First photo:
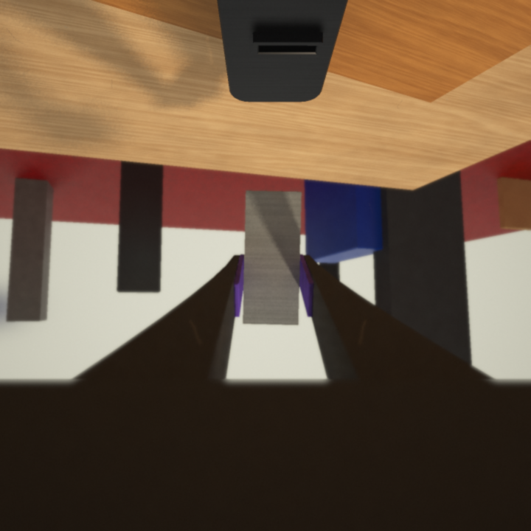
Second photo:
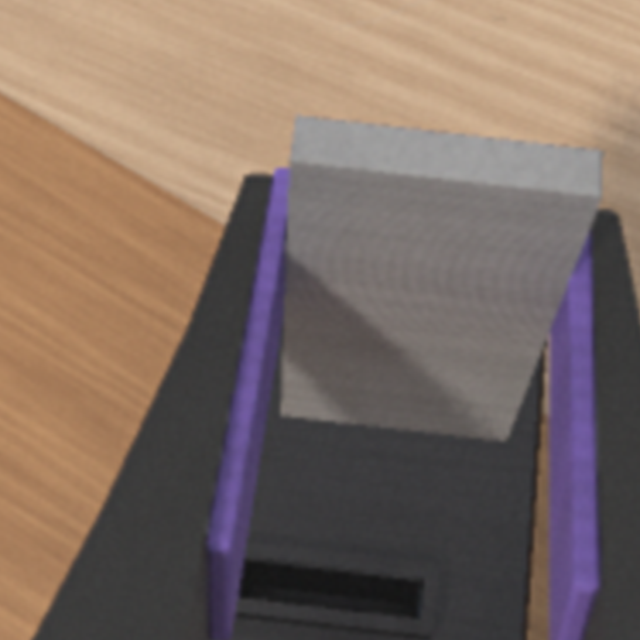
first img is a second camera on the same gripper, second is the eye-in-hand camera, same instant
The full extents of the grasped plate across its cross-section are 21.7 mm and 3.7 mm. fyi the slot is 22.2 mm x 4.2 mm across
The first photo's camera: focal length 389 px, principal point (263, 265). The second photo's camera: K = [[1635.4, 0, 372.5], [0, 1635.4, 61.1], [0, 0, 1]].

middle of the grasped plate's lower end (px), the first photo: (273, 191)
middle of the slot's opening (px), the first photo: (287, 49)
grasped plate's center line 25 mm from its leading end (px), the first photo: (272, 255)
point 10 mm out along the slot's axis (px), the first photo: (287, 74)
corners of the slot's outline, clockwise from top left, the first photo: (258, 46), (316, 46), (315, 53), (258, 53)
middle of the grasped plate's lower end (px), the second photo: (395, 410)
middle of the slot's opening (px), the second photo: (329, 587)
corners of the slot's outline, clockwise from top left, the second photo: (242, 558), (420, 580), (417, 615), (237, 594)
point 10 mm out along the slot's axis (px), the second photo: (329, 573)
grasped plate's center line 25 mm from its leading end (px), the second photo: (416, 308)
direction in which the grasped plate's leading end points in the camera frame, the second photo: [-0.06, 0.52, 0.85]
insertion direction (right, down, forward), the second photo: [-0.02, 0.44, 0.90]
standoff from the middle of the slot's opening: 53.5 mm
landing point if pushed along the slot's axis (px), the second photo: (381, 517)
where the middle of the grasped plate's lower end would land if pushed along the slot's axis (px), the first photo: (272, 64)
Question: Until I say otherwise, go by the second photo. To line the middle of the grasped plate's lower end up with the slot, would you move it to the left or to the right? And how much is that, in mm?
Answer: 6.4 mm left
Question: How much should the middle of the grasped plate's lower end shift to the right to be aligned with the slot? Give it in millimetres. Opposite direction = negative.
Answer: -6.4
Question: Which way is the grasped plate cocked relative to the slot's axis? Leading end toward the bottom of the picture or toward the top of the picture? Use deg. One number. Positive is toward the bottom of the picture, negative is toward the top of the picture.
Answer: 5
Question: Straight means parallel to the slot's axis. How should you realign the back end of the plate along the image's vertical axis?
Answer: Tilt it down
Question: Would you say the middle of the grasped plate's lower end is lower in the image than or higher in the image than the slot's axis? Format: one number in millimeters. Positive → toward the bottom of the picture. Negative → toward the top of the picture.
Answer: -8.4
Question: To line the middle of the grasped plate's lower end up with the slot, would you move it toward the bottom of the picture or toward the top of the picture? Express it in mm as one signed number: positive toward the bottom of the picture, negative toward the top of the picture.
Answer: 8.4
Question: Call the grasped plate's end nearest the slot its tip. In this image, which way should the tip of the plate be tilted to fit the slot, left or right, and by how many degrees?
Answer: Right, 2 degrees
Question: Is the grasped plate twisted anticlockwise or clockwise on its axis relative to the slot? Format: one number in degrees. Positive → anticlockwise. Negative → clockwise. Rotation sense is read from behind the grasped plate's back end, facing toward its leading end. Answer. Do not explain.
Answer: 1
